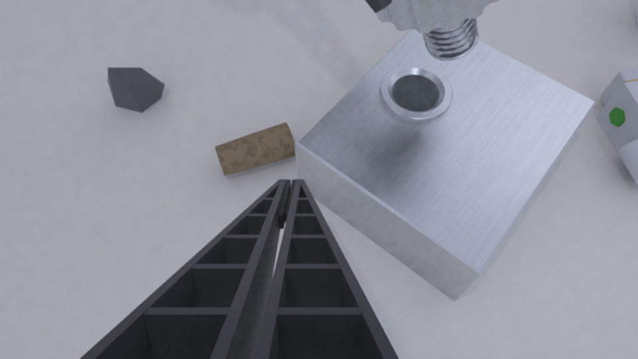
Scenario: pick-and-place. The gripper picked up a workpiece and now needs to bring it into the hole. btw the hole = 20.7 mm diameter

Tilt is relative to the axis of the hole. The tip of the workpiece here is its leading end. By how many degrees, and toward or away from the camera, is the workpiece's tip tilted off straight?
11.2 degrees, away from the camera.
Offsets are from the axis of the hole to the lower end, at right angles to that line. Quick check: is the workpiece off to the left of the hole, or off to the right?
It's off to the right.
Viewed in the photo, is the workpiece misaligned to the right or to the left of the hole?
Right
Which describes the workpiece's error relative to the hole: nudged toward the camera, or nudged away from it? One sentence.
It's nudged away from the camera.
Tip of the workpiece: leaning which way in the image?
Right
